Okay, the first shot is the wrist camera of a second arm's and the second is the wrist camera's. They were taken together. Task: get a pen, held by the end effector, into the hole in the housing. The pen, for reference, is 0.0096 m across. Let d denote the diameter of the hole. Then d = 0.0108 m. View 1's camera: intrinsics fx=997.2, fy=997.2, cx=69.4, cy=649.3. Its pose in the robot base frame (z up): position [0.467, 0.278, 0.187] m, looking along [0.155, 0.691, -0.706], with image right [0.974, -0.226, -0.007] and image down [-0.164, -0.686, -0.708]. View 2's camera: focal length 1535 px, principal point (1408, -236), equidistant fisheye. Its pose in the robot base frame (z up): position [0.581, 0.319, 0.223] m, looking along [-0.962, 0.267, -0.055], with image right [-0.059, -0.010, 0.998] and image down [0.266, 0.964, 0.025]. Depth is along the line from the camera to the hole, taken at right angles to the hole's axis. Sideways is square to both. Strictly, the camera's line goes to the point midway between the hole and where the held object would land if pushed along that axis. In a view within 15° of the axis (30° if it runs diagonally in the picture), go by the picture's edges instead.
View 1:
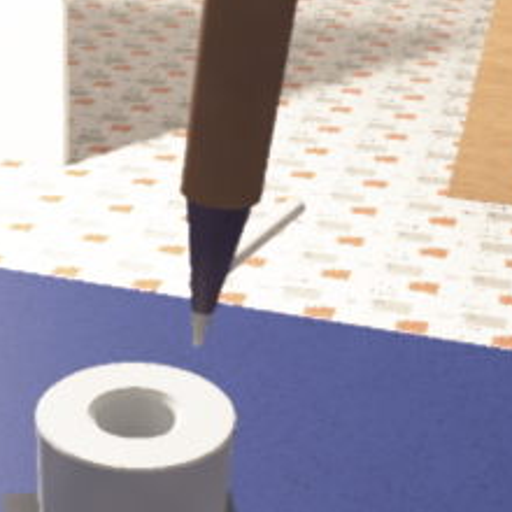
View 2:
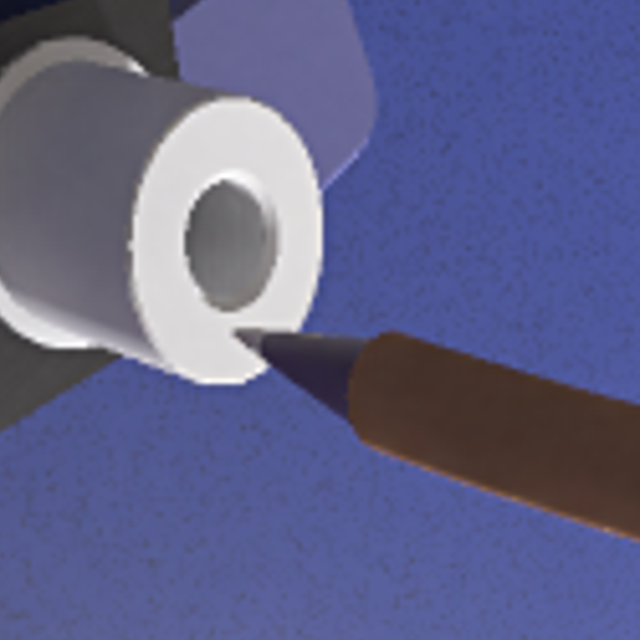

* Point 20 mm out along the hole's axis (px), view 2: (393, 283)
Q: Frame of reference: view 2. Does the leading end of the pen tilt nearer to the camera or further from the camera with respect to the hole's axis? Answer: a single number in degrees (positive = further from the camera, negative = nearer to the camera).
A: 2
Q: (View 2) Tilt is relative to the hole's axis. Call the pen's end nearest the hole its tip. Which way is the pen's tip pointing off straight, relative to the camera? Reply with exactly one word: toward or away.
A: away
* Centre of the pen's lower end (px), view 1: (197, 344)
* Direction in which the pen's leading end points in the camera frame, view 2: [-0.99, -0.05, 0.12]
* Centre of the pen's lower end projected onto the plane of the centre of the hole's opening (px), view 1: (193, 394)
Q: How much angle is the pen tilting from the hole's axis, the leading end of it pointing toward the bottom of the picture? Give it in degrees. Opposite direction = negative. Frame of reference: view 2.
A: -3
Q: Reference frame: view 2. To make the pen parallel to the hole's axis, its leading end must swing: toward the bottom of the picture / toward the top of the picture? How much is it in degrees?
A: Down, 3°
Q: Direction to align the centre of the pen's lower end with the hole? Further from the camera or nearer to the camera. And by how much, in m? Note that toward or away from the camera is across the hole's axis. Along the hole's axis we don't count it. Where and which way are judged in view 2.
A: Further, 0.0047 m
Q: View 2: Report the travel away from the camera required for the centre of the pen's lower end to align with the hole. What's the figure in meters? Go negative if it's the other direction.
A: 0.0047
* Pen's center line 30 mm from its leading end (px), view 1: (237, 83)
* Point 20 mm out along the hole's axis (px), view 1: (142, 260)
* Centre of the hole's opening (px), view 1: (136, 411)
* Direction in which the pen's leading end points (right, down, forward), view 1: [-0.06, 0.73, 0.69]
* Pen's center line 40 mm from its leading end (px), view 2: (606, 463)
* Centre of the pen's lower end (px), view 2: (236, 332)
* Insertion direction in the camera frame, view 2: [-1.00, -0.03, 0.05]
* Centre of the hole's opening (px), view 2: (232, 241)
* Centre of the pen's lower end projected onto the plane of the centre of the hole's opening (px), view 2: (182, 315)
